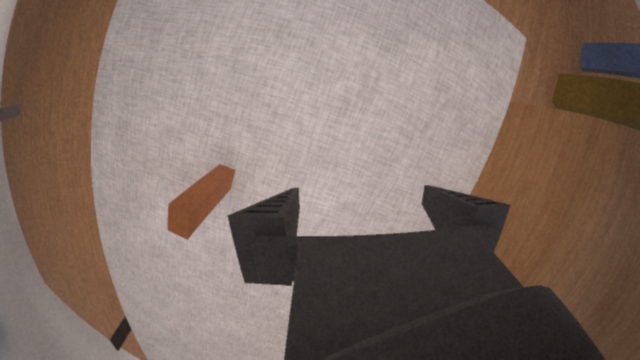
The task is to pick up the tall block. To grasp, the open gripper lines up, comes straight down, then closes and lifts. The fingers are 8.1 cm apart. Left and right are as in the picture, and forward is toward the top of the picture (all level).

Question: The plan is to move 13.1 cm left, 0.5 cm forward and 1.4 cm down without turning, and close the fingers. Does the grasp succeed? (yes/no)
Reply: no

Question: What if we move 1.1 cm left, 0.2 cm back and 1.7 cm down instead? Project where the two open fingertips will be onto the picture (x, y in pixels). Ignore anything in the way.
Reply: (285, 190) and (398, 188)

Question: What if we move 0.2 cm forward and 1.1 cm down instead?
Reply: (300, 187) and (417, 185)
